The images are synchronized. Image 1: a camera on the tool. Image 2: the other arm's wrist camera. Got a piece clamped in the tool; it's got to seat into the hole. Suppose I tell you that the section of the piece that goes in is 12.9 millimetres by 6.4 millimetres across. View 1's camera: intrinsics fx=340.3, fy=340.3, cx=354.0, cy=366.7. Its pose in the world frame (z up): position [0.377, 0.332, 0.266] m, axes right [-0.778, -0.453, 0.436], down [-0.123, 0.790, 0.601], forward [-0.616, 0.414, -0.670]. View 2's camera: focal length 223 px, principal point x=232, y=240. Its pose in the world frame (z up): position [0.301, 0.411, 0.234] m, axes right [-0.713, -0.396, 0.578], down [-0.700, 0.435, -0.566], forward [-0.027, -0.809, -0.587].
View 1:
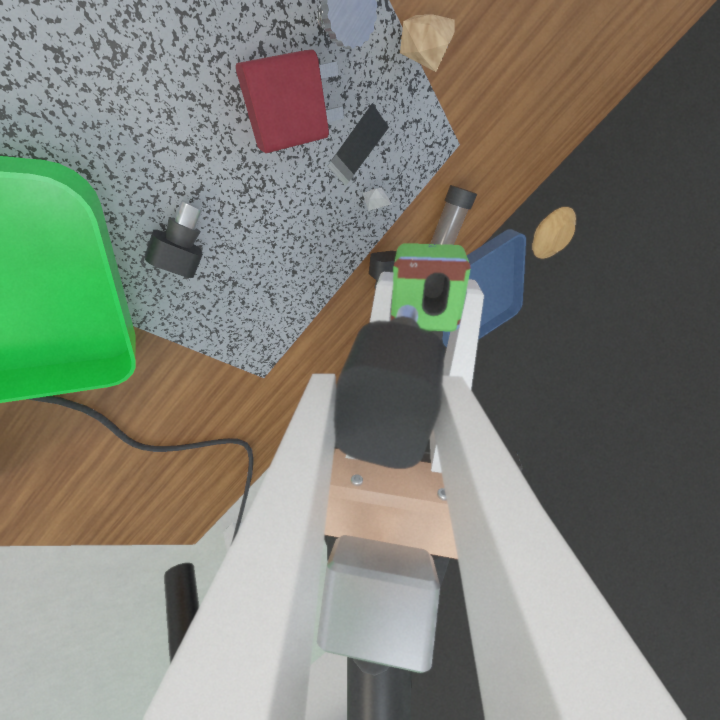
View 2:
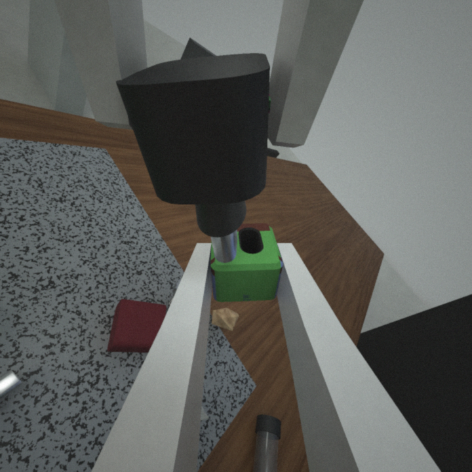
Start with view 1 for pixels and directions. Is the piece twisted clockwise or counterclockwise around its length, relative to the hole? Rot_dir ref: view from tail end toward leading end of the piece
clockwise
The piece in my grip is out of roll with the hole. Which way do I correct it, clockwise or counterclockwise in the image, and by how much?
Counterclockwise, by 7.2°.
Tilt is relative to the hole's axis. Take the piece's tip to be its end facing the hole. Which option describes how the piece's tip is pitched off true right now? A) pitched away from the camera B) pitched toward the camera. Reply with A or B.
B
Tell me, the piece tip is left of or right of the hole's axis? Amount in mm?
9 mm left
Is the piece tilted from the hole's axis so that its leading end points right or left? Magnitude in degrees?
5.2 deg right
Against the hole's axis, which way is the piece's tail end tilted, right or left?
left
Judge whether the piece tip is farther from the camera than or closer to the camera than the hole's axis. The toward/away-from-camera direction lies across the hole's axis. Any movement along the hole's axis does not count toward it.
farther
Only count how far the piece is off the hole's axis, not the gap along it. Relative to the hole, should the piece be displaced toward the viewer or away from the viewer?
Toward the viewer
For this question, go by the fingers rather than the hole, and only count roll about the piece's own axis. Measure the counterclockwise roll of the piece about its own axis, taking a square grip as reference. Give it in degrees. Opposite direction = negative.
-6.5
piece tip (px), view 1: x=406, y=322
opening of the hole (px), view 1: x=435, y=295
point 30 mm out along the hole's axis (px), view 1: x=440, y=343
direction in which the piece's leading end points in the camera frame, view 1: [0.24, -0.61, 0.76]
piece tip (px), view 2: x=226, y=247
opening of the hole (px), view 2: x=250, y=239
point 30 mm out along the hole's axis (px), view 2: x=256, y=150
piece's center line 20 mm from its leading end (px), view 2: x=218, y=190
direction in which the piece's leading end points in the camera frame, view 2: [0.07, 0.72, 0.69]
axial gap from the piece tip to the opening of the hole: 4 mm
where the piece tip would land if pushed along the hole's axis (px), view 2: x=226, y=256
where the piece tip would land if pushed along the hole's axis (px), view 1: x=406, y=317
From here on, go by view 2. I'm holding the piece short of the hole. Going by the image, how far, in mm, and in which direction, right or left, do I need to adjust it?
8 mm, right
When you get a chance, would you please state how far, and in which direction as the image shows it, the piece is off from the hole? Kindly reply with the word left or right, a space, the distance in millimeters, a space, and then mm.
left 8 mm
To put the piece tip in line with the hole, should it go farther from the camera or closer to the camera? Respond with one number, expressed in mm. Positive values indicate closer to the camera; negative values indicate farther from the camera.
-9
